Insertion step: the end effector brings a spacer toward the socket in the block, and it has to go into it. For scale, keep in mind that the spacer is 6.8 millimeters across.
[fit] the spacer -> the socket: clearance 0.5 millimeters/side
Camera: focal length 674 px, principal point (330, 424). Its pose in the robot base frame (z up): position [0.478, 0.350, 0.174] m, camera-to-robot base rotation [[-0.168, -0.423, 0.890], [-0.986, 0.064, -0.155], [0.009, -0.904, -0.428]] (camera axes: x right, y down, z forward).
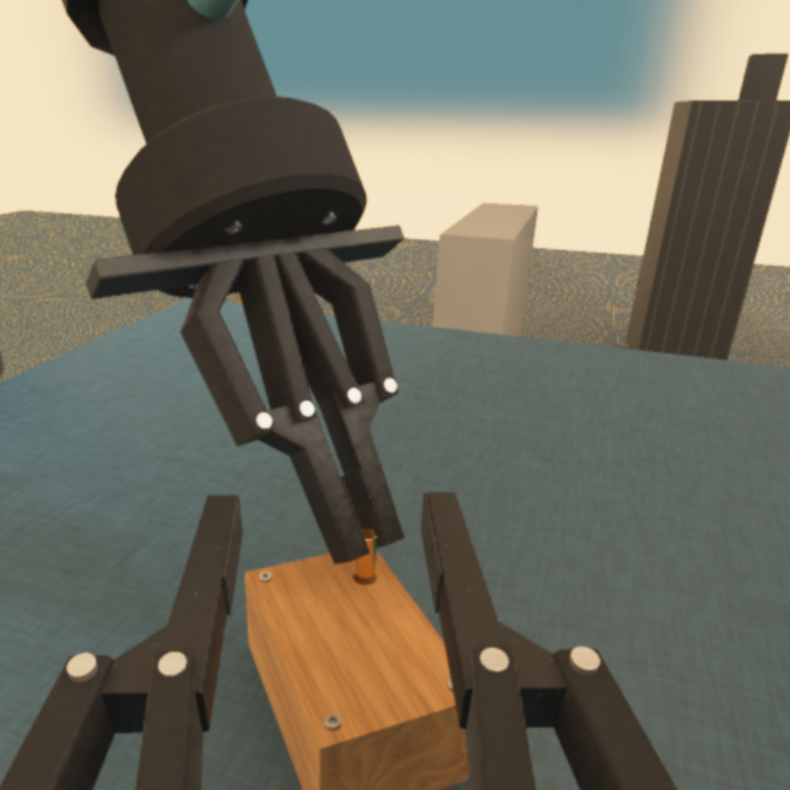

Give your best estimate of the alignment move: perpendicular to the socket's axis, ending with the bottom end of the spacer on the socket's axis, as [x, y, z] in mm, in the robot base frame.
[-0.1, 0.0, 0.0]

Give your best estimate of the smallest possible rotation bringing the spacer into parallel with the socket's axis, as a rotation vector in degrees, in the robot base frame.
[1, 3, 0]

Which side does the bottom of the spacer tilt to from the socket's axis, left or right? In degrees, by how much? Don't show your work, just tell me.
0°

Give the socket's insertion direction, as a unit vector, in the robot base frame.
[0.00, 0.00, -1.00]

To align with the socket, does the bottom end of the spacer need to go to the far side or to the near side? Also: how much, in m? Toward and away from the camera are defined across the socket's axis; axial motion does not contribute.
0.000 m

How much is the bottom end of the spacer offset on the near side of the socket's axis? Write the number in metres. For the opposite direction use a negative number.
0.000
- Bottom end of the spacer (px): (365, 570)
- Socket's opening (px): (365, 577)
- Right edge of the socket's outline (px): (377, 577)
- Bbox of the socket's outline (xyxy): [353, 569, 377, 584]
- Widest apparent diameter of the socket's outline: 24 px
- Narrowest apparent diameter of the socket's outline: 15 px
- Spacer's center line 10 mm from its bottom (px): (366, 546)
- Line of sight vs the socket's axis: 52°
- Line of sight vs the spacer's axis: 50°
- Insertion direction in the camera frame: [-0.01, 0.90, 0.43]
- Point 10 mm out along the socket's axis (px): (366, 551)
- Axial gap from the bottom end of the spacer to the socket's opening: 0.002 m
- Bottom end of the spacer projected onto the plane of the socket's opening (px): (365, 576)
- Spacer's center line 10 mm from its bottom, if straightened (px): (366, 545)
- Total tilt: 3°
